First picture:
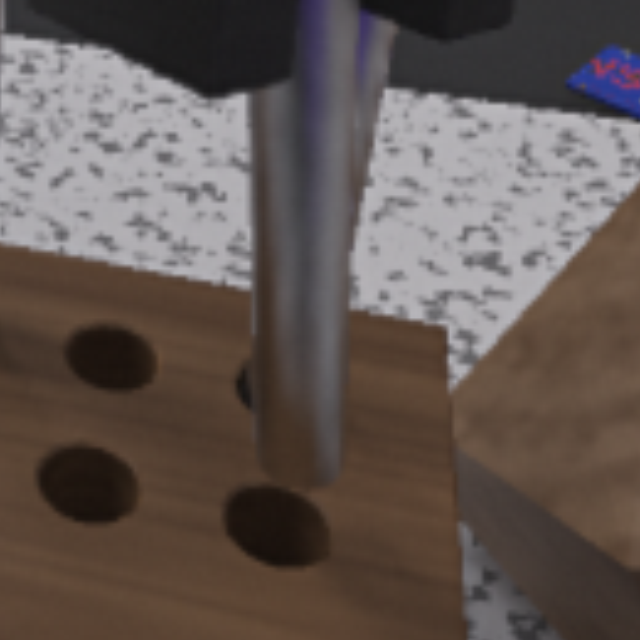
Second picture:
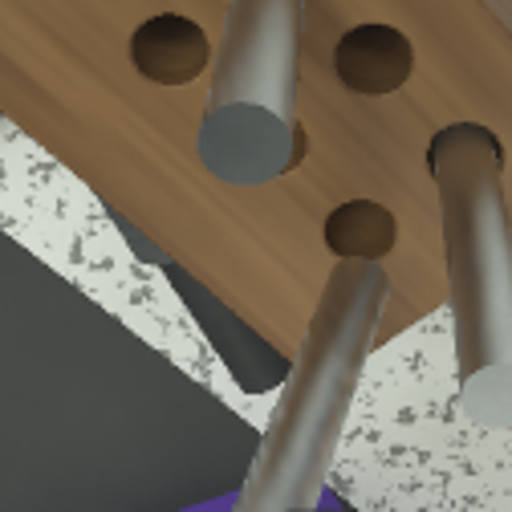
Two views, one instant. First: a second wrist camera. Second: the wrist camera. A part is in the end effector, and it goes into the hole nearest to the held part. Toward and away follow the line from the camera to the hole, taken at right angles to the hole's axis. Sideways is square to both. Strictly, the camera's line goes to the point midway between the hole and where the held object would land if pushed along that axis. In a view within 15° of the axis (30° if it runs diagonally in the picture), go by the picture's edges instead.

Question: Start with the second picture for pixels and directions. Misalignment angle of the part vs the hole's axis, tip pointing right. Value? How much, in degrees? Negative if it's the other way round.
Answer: 12
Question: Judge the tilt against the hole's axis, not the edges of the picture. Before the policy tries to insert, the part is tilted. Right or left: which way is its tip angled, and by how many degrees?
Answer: Right, 12 degrees
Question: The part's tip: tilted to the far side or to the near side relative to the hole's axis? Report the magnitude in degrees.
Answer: 1° to the near side
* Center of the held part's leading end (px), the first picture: x=300, y=452
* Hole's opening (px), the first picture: x=278, y=522
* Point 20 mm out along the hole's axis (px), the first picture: x=311, y=337
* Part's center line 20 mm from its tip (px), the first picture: x=300, y=283
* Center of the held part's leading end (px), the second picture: x=359, y=282
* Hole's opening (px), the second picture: x=361, y=233
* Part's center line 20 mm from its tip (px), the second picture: x=316, y=396
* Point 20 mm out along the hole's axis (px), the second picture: x=361, y=334
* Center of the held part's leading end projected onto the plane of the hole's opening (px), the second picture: x=359, y=240
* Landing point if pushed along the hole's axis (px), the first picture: x=285, y=531
